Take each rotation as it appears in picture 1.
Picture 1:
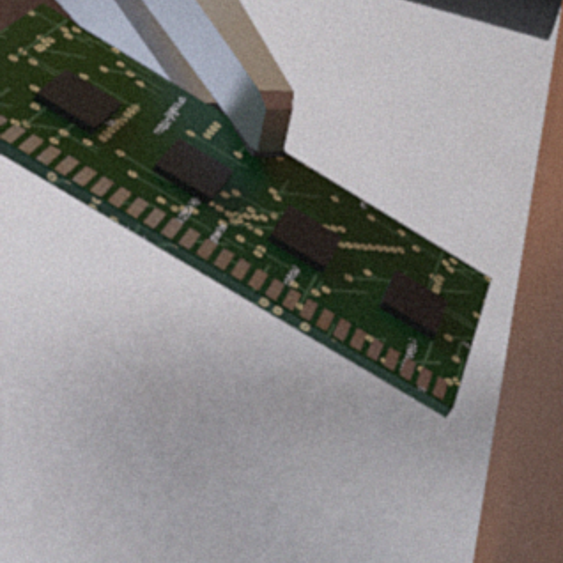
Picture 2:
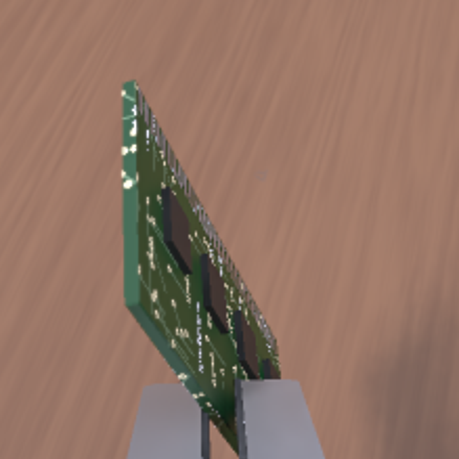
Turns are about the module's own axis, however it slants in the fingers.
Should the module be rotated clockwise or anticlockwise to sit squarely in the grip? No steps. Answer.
anticlockwise

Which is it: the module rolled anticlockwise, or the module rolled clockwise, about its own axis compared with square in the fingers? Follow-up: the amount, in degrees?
16° clockwise
